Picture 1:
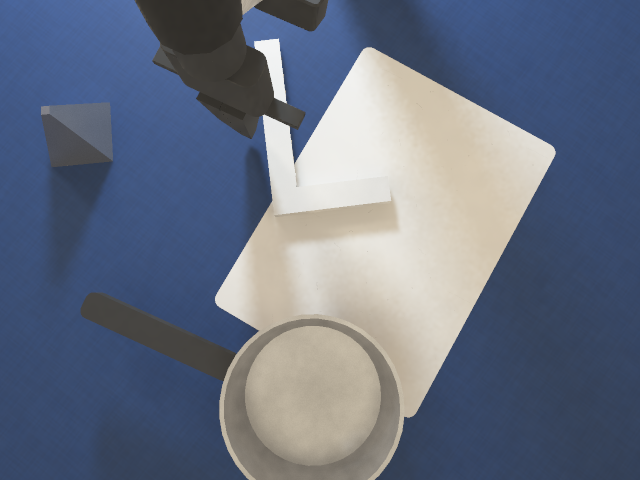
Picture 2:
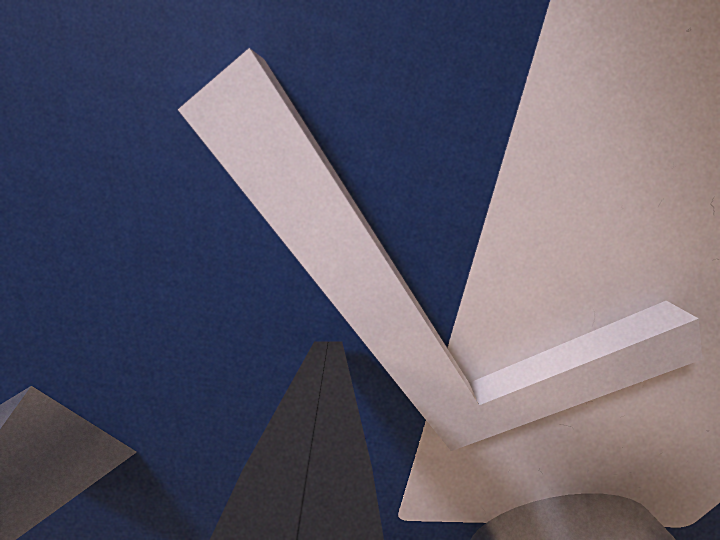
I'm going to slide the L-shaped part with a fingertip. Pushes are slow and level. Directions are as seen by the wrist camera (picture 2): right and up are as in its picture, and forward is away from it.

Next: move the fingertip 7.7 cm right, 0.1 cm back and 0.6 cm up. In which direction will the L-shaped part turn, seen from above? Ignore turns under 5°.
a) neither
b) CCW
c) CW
a

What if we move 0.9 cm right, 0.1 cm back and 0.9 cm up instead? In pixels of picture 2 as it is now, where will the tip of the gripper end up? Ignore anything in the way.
(351, 325)
